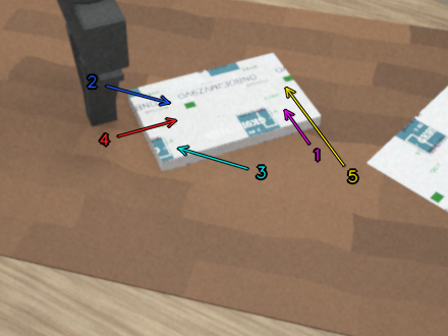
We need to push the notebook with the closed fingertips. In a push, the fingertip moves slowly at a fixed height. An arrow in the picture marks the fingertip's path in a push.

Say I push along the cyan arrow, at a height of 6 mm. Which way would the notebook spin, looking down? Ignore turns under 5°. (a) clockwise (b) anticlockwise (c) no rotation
a

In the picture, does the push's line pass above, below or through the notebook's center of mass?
Below it

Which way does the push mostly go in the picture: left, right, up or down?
left

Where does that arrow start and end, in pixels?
From (247, 168) to (179, 148)
